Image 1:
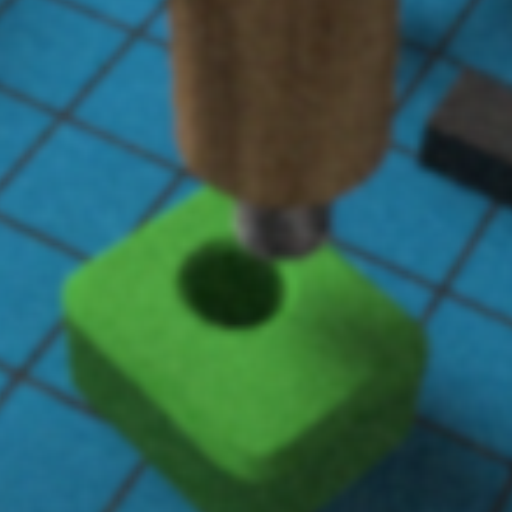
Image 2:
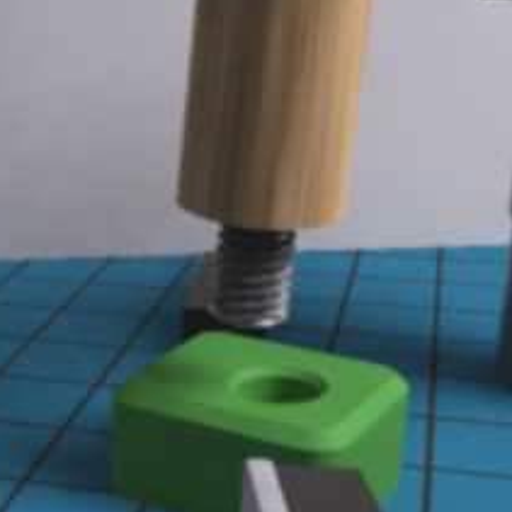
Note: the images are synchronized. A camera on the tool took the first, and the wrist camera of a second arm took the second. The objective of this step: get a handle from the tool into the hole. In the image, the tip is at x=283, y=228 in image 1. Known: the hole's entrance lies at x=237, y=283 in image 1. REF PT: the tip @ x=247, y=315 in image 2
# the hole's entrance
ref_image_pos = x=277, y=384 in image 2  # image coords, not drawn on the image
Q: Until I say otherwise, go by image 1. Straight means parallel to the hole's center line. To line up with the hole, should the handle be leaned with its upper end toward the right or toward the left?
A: Its upper end should be leaned toward the right.
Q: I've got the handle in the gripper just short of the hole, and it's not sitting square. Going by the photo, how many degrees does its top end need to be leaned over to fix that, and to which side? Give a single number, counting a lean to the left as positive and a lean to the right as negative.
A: -3°
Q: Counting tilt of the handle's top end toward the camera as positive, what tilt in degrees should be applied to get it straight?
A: 2°
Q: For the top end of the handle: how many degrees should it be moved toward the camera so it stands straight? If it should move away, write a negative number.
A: +2°
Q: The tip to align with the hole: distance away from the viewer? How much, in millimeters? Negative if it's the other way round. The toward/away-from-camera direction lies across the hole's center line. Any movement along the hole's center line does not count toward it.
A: 0
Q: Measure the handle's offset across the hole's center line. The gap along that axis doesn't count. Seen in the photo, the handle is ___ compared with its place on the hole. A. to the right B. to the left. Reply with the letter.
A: A
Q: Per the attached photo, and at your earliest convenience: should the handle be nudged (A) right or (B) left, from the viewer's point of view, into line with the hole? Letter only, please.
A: B
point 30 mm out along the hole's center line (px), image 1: x=248, y=79
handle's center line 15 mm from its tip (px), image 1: x=283, y=120
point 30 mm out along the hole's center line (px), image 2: x=289, y=153
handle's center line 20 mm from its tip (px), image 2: x=265, y=157
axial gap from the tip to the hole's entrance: 10 mm
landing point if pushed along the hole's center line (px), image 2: x=244, y=386
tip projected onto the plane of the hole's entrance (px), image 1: x=278, y=287
